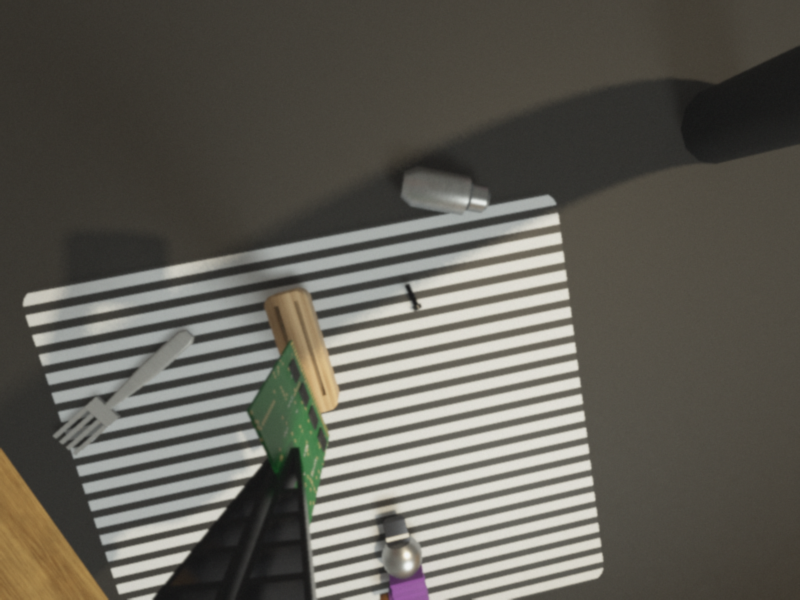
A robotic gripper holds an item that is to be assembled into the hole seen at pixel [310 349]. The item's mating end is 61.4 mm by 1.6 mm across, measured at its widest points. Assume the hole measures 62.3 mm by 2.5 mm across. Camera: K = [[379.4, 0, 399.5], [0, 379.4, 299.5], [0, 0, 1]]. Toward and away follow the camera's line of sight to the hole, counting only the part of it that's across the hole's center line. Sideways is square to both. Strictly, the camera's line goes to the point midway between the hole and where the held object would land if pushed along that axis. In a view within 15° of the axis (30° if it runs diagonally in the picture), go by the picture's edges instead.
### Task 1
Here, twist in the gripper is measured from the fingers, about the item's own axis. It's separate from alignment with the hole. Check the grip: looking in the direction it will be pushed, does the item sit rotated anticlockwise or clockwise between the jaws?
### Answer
It sits rotated anticlockwise between the jaws.

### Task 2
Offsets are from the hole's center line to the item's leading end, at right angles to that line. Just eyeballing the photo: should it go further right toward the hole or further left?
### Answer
It should go further left.

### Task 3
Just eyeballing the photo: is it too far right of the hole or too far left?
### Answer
It's too far right.

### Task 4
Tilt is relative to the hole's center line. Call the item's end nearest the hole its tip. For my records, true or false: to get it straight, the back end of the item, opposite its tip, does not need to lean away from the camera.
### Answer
True

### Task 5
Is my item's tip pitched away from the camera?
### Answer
No.

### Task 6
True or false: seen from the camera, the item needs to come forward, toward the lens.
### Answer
True
